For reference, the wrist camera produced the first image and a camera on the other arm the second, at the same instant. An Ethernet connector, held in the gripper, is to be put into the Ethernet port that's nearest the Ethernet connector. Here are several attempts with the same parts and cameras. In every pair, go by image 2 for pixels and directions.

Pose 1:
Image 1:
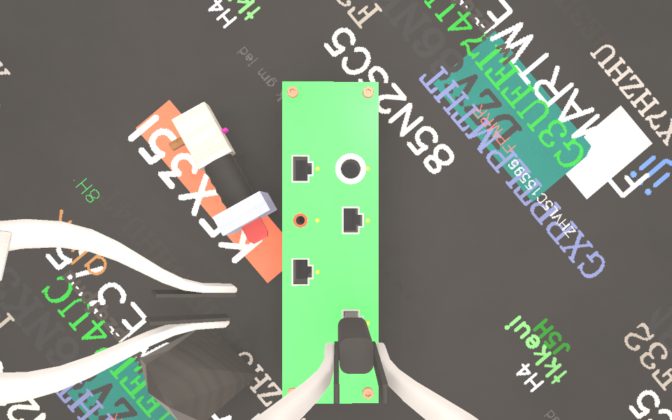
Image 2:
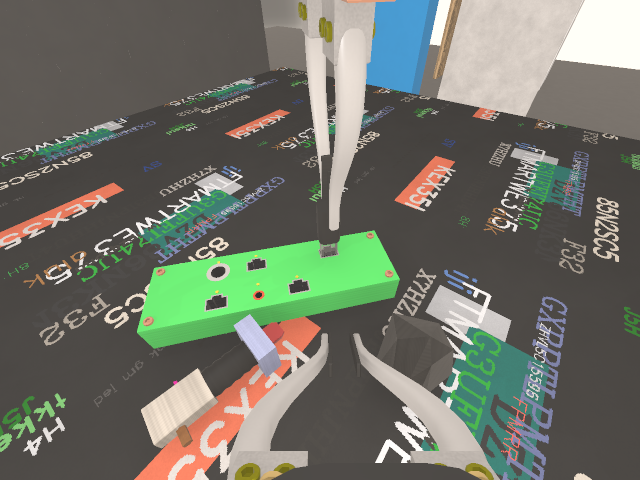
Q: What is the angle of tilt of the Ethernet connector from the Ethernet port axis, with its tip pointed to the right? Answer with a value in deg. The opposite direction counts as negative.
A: 0
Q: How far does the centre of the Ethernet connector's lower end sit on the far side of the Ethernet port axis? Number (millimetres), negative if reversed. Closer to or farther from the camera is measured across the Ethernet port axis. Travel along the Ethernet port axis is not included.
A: 0

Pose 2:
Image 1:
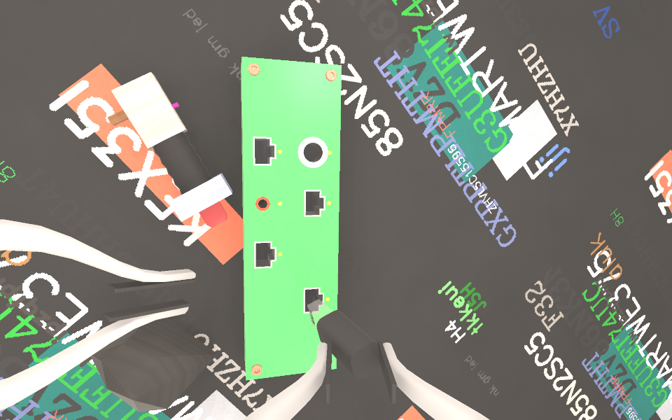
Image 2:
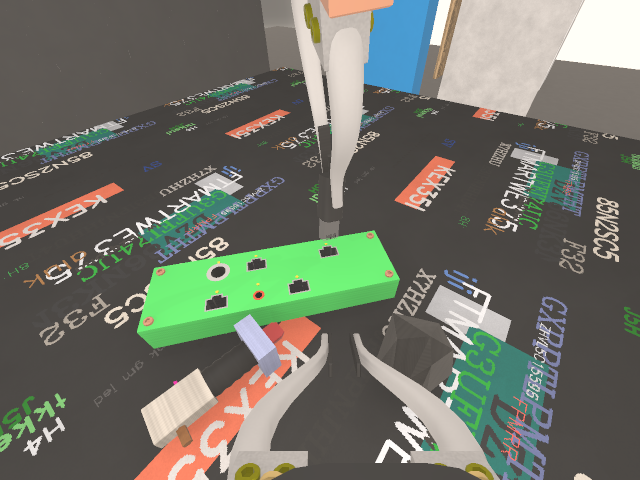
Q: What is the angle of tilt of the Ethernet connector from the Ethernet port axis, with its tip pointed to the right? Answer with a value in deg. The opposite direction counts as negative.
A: -3
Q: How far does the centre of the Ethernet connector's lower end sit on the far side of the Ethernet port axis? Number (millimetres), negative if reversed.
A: -2

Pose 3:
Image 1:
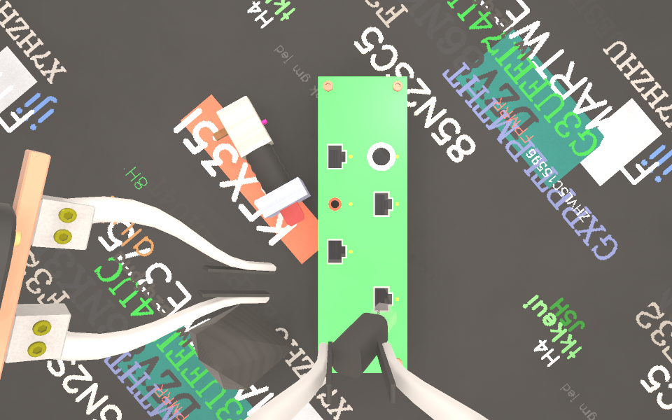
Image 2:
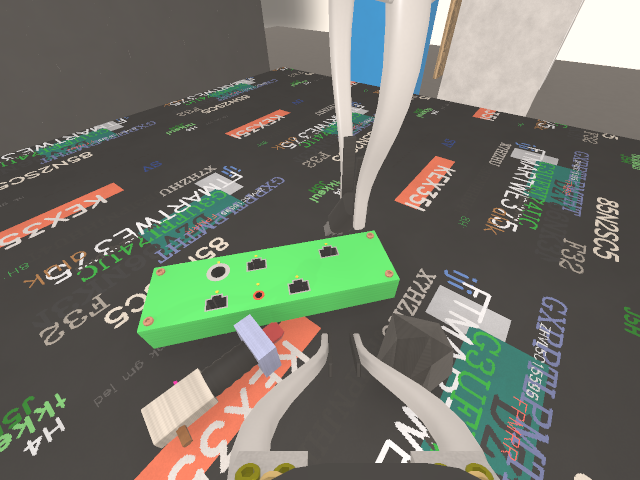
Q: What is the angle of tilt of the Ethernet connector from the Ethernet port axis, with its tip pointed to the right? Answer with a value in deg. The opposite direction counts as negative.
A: -17
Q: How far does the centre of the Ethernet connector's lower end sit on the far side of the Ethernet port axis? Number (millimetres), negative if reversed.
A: 1

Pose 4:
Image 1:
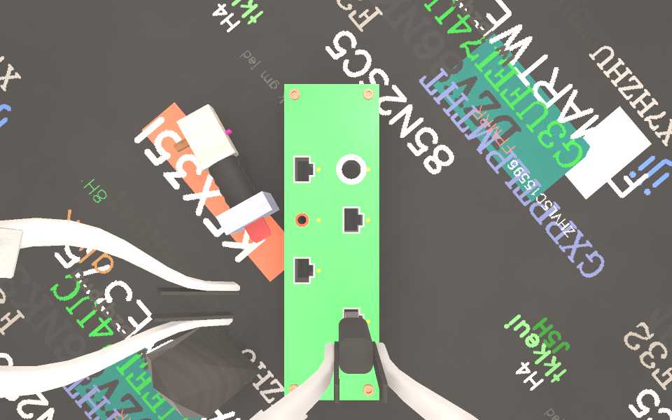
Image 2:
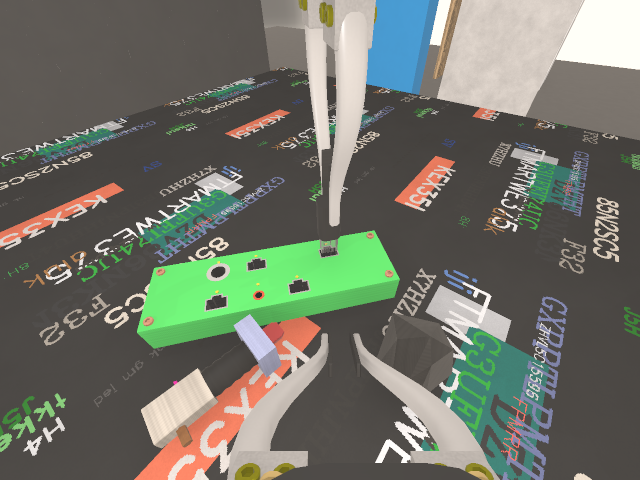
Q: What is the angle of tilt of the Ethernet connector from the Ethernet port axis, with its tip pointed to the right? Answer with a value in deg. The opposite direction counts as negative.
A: 0
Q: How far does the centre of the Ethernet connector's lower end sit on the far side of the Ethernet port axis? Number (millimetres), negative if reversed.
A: 0

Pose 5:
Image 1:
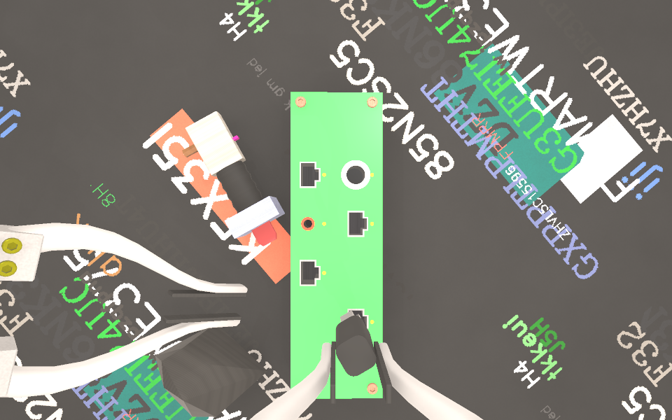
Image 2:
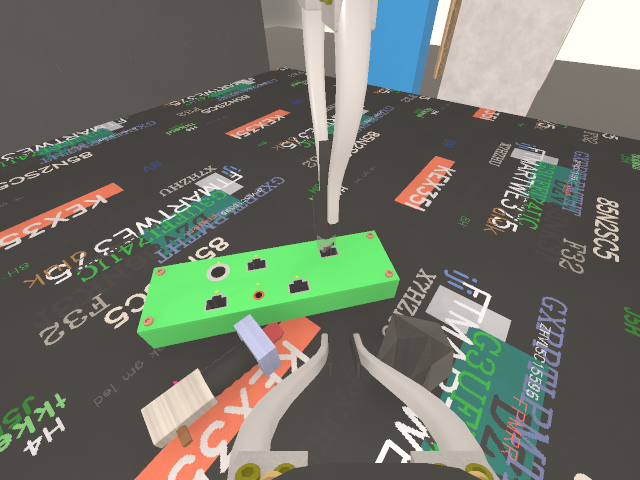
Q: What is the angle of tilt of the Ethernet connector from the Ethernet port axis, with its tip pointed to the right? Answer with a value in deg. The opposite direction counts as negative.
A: 0
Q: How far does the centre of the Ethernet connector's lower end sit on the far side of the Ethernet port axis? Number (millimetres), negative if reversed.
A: -3
